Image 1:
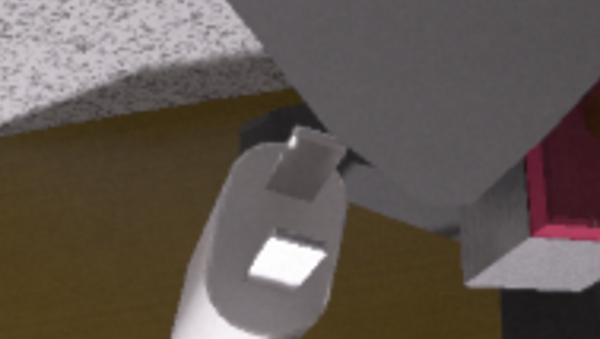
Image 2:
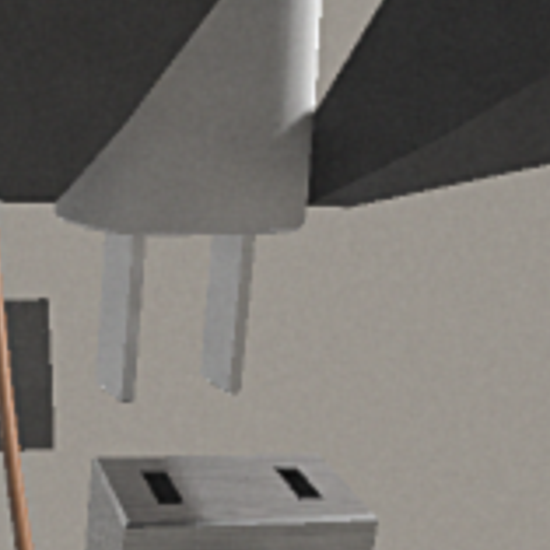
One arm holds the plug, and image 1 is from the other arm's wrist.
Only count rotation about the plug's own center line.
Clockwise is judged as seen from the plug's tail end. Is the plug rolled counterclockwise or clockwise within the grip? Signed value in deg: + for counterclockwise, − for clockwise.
13
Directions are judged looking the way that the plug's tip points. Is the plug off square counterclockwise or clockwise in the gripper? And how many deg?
counterclockwise, 13 degrees
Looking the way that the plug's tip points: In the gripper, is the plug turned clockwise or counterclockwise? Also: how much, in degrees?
counterclockwise, 13 degrees
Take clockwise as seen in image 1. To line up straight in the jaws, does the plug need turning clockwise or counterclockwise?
counterclockwise
